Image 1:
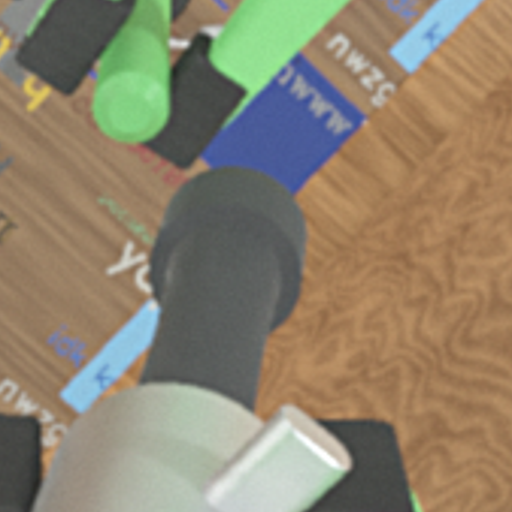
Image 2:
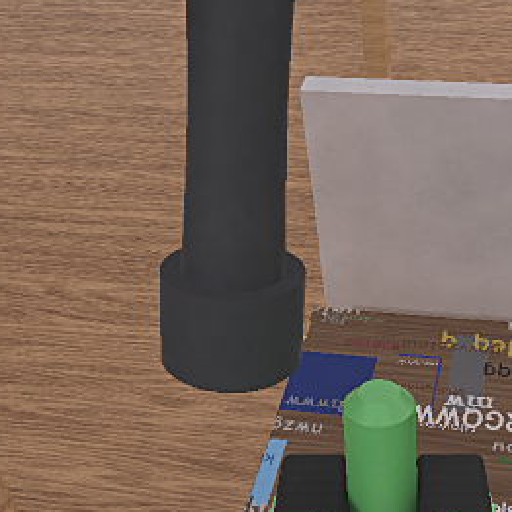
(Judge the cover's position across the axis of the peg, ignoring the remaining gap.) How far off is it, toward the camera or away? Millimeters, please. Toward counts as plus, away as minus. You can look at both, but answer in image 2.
-7.0 mm
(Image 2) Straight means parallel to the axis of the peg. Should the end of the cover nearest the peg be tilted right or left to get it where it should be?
right
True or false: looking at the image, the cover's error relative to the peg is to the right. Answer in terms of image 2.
False
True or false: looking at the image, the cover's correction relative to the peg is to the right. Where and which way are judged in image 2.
True
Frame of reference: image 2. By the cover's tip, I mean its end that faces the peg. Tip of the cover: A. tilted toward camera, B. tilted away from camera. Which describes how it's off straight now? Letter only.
A
